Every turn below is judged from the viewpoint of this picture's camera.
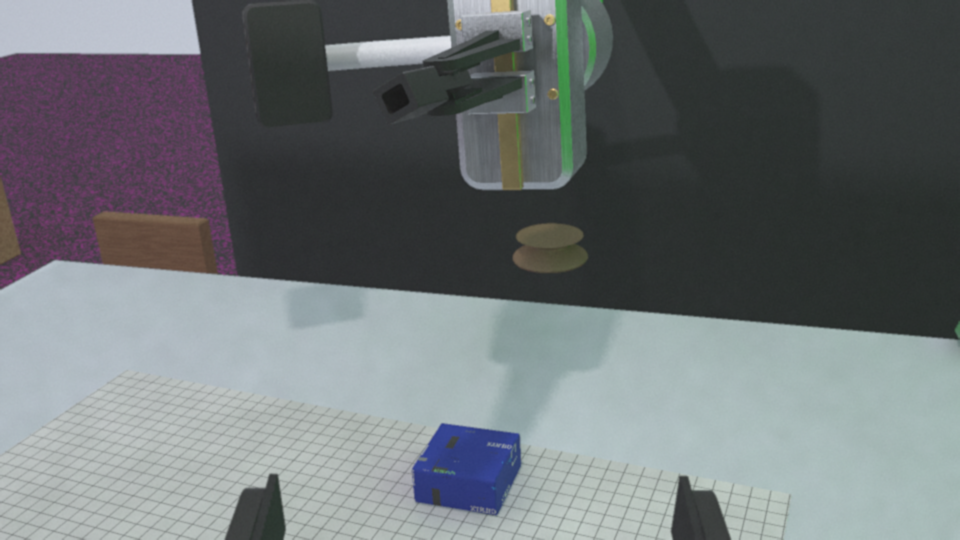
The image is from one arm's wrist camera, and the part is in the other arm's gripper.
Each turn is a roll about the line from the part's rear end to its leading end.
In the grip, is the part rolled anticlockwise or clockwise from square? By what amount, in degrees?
anticlockwise, 25°
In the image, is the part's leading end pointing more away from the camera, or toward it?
toward
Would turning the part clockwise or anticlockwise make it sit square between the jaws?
clockwise
